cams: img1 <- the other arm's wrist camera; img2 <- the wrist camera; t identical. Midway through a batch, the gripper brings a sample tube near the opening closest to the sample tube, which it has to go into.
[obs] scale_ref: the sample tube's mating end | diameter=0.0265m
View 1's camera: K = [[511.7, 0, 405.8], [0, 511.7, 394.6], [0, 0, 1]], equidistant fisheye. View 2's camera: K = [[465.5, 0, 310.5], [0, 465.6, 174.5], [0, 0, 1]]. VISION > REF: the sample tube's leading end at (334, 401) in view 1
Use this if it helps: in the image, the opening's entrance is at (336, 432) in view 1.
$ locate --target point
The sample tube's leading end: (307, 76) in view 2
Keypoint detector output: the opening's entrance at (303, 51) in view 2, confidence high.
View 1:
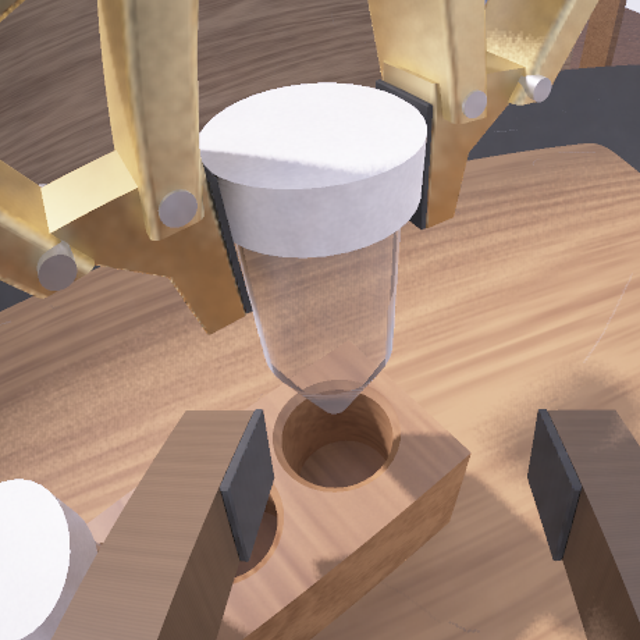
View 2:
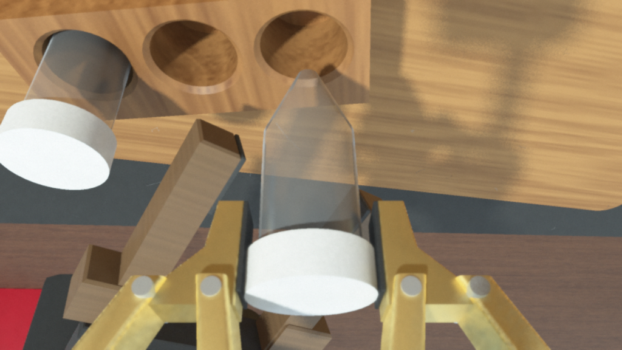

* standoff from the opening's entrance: 0.0123 m

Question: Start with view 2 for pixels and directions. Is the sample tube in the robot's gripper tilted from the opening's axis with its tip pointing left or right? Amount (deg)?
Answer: left, 1 degree

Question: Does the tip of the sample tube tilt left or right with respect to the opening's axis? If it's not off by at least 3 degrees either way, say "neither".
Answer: neither
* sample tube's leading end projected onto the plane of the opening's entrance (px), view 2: (307, 49)
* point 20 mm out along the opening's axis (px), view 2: (303, 96)
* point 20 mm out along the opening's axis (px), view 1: (328, 388)
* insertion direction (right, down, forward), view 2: [0.00, -0.84, 0.55]
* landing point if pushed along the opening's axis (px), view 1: (338, 427)
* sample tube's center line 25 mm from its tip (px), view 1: (327, 336)

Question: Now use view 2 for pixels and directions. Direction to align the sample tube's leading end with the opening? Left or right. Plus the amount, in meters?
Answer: left, 0.0013 m

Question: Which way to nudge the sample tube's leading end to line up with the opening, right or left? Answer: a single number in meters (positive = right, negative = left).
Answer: -0.0013

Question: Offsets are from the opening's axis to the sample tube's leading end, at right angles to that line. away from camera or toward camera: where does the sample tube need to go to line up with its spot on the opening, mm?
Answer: away from camera, 0.8 mm

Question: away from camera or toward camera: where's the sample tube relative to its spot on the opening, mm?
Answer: toward camera, 0.8 mm

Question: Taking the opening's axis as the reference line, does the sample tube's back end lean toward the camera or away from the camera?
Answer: away

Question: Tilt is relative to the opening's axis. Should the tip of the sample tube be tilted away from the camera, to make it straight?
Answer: Yes
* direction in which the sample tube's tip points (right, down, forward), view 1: [-0.06, 0.54, 0.84]
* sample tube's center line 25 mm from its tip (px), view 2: (308, 140)
